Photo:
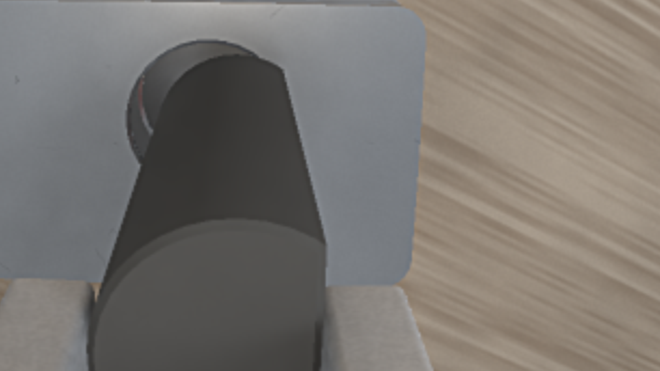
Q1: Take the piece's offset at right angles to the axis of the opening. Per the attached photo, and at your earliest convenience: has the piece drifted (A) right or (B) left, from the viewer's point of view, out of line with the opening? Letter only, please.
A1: A
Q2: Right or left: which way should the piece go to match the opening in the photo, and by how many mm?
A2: Left, 7.2 mm
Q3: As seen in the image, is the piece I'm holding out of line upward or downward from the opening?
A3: downward
